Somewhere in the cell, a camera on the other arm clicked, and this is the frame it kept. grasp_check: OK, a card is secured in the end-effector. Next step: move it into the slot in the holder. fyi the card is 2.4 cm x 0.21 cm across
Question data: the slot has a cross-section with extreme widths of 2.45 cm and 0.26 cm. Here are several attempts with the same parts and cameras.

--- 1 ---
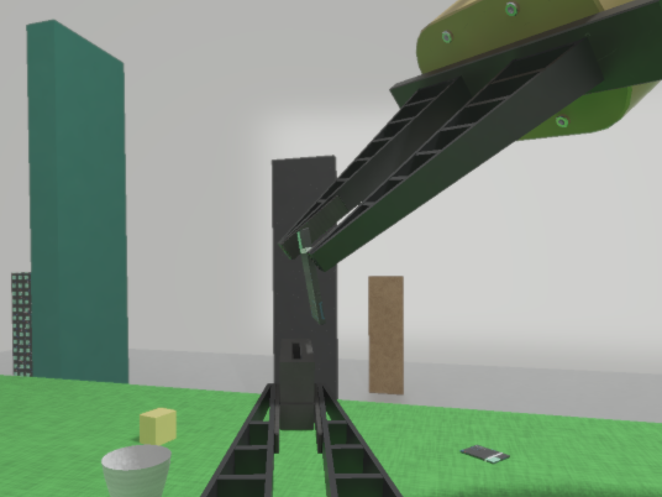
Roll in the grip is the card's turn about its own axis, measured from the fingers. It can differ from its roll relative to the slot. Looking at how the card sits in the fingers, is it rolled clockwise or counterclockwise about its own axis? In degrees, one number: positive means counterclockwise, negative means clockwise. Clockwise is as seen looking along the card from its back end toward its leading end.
-16
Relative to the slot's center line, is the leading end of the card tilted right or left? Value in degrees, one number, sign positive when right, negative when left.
10
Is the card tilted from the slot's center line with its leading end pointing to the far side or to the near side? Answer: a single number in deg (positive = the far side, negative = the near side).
-3
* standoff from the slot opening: 11.7 mm

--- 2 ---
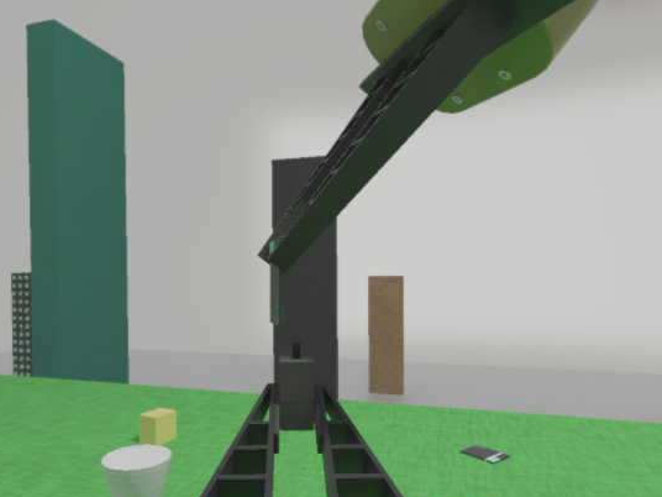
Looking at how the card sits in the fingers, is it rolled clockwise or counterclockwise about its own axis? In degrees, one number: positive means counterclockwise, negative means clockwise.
0
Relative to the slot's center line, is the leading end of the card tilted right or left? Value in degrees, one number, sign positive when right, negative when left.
-1
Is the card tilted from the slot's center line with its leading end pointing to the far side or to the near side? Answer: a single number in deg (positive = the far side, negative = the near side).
-8
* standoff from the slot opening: 7.7 mm
